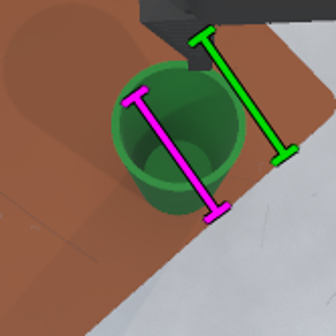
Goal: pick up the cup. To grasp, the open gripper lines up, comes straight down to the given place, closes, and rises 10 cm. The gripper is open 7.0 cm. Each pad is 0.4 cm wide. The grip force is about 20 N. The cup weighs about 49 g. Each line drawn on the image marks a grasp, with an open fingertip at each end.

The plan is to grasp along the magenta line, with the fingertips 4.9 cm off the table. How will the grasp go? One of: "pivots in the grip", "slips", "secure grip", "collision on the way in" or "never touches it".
secure grip
